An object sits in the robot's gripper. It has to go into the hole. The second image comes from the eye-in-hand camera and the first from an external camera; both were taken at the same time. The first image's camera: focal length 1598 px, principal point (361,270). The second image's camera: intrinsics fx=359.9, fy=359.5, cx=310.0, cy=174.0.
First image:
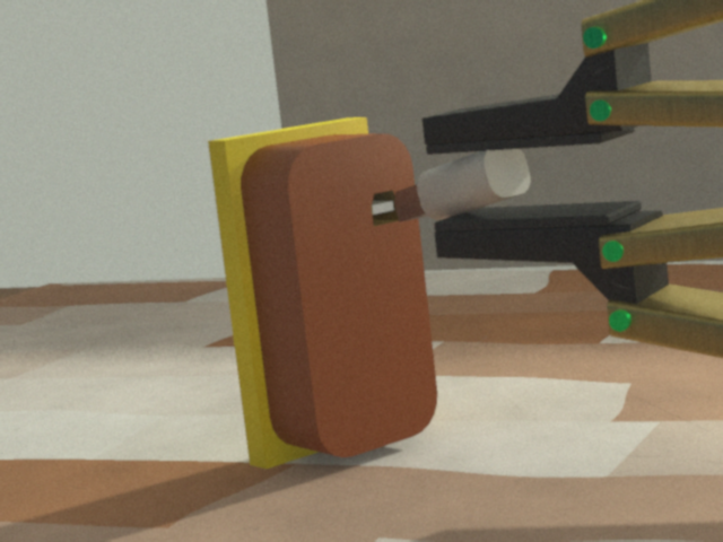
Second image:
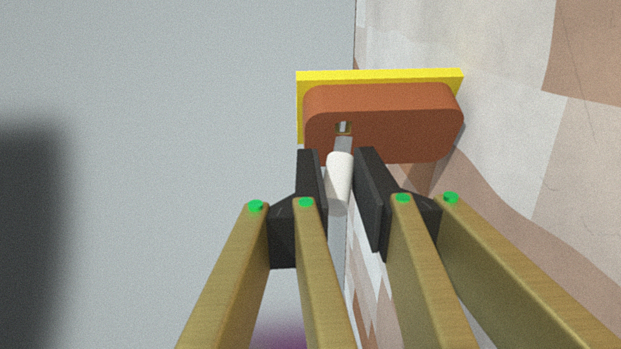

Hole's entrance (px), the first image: (385,207)
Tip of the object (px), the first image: (407,205)
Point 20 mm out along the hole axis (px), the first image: (439,209)
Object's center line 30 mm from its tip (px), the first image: (488,177)
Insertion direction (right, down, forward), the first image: [-0.62, -0.05, 0.78]
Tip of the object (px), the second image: (343,141)
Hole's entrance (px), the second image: (343,128)
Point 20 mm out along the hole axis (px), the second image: (348,160)
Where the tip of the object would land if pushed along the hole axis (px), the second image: (341,128)
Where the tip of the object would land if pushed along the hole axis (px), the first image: (384,204)
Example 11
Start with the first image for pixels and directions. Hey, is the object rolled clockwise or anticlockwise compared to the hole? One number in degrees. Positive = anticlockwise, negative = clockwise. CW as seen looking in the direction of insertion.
0.0
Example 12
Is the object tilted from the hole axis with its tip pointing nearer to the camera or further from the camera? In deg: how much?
Further, 2.4°
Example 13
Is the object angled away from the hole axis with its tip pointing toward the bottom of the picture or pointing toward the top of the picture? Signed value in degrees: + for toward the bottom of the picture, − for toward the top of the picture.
13.1
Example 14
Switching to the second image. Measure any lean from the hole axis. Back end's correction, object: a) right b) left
a
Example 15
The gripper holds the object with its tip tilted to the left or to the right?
The tip is tilted to the right.
